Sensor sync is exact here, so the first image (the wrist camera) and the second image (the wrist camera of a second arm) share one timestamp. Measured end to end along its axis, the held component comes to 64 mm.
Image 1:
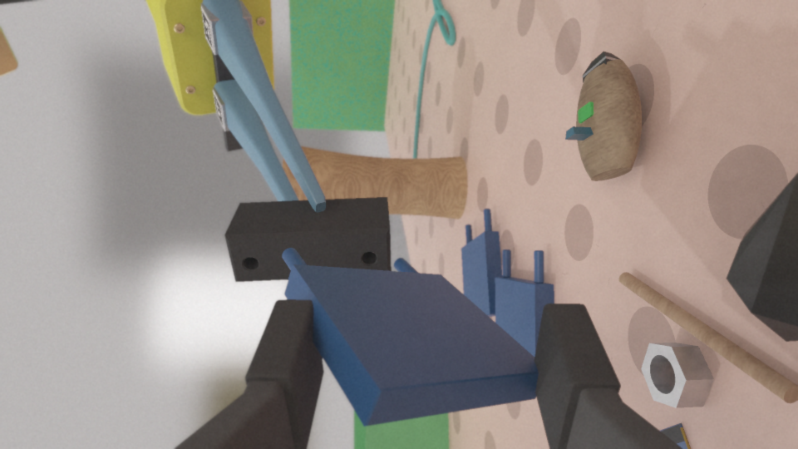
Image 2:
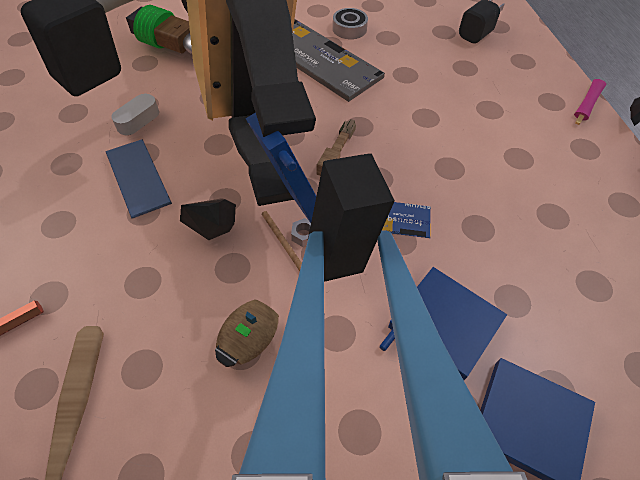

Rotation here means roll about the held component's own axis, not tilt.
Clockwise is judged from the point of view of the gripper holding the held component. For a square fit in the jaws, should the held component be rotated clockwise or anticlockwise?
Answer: anticlockwise

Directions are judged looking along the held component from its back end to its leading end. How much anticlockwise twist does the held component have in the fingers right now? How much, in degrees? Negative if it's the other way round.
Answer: -24

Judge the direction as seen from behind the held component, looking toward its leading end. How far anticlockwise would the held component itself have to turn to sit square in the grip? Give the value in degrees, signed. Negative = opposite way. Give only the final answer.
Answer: 24
